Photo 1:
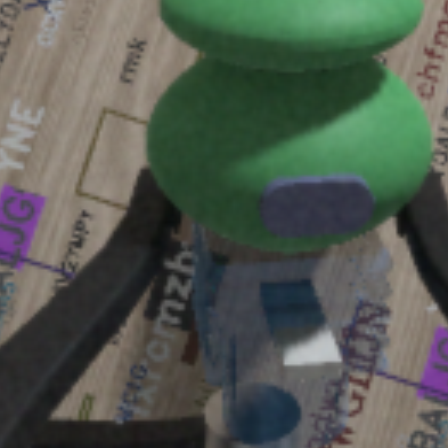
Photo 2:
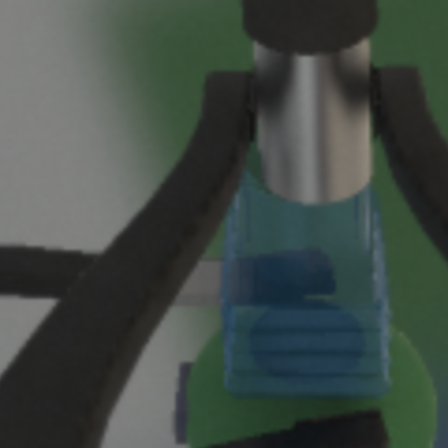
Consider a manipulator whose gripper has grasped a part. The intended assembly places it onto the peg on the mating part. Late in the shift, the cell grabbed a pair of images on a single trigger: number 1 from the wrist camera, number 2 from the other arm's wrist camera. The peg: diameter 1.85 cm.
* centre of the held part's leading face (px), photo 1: [284, 412]
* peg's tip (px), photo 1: [252, 411]
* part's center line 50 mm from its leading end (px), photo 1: [287, 170]
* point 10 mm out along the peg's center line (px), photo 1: [252, 366]
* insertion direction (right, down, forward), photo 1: [0.01, 0.95, 0.31]
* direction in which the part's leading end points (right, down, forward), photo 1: [0.01, 0.95, 0.32]
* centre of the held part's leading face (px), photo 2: [300, 158]
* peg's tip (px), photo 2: [316, 170]
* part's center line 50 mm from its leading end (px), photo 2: [307, 379]
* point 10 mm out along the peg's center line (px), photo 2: [318, 219]
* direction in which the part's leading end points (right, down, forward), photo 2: [-0.05, -0.92, -0.38]
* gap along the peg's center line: 1 mm
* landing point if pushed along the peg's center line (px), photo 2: [300, 152]
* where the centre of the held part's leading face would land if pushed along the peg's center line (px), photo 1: [284, 417]
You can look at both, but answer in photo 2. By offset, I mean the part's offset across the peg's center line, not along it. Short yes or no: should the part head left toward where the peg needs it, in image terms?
No
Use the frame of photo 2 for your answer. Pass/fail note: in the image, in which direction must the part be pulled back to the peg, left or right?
Right
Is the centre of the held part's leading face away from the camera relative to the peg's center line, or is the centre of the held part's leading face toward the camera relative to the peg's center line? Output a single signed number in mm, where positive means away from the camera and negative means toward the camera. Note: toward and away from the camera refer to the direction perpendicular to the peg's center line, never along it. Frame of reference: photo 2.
6
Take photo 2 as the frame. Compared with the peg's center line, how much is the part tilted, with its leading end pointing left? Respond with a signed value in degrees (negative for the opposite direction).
-1
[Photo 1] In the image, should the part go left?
Yes
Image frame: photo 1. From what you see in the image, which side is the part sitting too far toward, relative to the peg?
The right
